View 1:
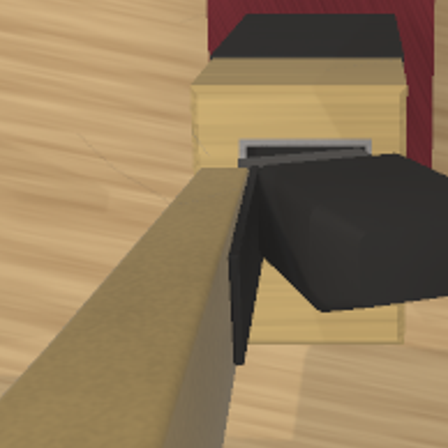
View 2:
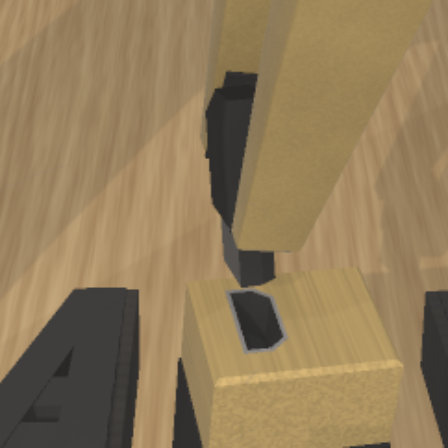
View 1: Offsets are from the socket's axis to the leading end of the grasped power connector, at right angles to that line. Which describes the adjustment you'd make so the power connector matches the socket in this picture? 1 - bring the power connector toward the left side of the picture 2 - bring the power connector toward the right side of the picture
2

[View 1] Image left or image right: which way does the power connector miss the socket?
Image left

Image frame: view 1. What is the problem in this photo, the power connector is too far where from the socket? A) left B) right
A

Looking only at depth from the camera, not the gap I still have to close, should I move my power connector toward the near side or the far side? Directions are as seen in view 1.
Toward the far side.

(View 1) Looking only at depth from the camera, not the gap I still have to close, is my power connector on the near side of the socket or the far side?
It's on the near side.

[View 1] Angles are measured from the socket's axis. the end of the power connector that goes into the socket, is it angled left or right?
left

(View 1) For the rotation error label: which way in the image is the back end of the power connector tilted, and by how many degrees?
Right, 20°

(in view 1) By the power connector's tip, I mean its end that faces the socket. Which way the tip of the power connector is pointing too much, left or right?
It points too much to the left.

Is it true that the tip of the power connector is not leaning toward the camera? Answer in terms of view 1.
Yes

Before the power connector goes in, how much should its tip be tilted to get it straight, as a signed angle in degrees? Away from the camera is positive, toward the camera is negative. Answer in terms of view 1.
-8°

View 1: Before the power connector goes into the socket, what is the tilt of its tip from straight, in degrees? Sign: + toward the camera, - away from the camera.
-8°
